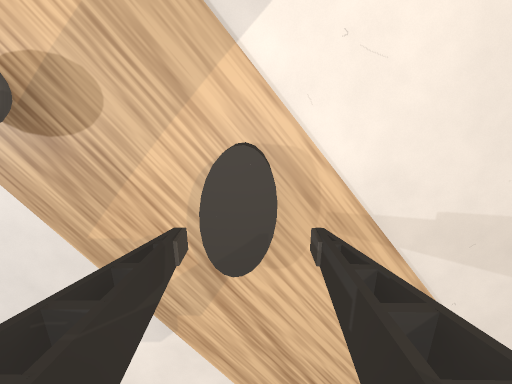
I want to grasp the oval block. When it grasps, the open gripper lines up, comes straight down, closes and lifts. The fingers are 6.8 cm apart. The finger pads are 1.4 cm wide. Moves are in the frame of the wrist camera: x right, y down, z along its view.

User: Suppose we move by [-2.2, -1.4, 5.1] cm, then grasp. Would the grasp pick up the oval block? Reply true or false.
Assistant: false

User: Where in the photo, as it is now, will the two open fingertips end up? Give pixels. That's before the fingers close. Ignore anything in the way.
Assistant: [178, 207] and [266, 207]

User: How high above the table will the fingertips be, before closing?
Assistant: 1.0 cm

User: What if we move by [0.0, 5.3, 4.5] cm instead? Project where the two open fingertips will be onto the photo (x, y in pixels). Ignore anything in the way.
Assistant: [204, 297] and [296, 298]

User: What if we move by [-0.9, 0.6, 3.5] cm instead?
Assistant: [188, 237] and [285, 237]

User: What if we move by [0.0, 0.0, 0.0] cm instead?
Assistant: [187, 239] and [310, 239]

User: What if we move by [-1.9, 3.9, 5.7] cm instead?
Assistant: [184, 273] and [270, 274]
